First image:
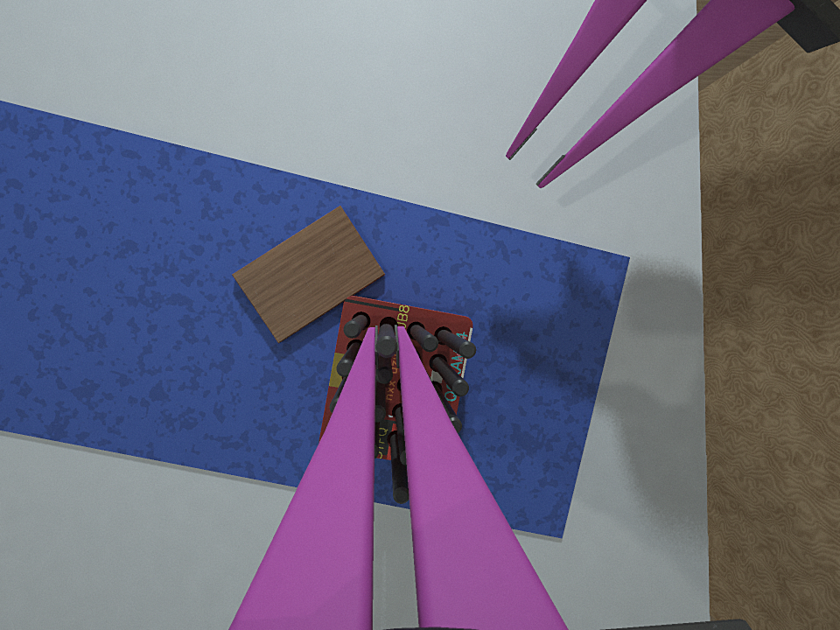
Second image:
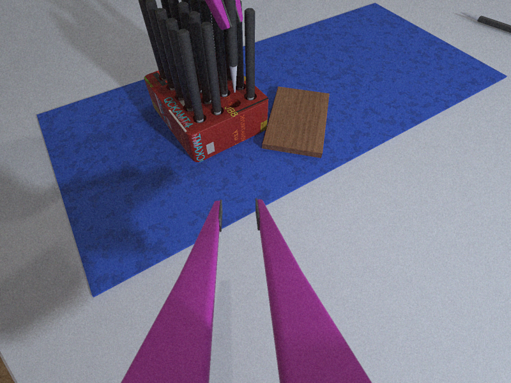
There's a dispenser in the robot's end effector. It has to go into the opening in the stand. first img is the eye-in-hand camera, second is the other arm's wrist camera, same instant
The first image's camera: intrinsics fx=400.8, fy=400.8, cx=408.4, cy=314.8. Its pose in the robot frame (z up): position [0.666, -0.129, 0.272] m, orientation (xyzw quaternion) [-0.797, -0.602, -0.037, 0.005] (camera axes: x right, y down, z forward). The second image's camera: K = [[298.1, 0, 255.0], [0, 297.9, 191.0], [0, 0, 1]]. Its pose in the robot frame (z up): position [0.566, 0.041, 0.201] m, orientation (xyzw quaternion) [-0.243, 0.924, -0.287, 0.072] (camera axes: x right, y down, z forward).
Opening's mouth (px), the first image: (388, 326)
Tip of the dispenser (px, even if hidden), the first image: (386, 327)
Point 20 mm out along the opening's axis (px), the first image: (389, 328)
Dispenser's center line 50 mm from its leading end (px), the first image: (386, 335)
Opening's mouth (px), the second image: (234, 103)
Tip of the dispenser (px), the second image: (234, 92)
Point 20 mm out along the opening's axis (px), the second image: (232, 83)
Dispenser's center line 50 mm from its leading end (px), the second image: (231, 31)
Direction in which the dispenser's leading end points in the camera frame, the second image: [-0.01, 0.57, 0.82]
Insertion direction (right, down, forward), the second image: [-0.01, 0.57, 0.82]
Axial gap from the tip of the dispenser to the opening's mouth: 10.2 mm
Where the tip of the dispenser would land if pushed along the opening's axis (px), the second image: (235, 102)
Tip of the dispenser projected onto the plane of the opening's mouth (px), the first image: (386, 326)

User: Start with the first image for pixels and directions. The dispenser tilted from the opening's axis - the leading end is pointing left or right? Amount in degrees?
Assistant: 0 degrees

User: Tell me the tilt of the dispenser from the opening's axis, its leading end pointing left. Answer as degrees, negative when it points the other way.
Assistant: 0

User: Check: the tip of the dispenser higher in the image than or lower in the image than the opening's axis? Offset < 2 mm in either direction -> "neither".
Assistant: neither

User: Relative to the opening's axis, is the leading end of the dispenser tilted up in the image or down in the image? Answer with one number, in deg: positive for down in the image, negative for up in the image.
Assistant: 0

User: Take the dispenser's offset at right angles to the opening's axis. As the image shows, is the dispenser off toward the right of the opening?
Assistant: No

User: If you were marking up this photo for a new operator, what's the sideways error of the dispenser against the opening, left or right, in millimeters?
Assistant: Left, 1.6 mm

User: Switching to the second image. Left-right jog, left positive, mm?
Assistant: 1.0 mm

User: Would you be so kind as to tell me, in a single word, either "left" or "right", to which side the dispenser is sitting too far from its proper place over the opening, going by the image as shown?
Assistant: right
